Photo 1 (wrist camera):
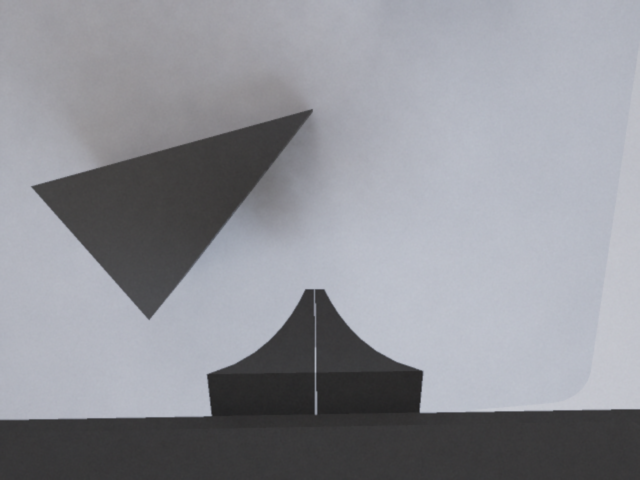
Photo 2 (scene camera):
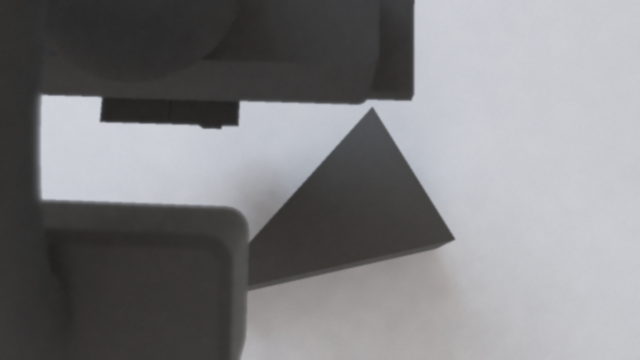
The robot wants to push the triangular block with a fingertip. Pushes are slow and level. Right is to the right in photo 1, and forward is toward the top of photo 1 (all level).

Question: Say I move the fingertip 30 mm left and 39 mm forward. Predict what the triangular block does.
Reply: It slides, and turns counterclockwise by about 25° (seen from above).

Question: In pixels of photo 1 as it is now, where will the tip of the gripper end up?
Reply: [209, 178]
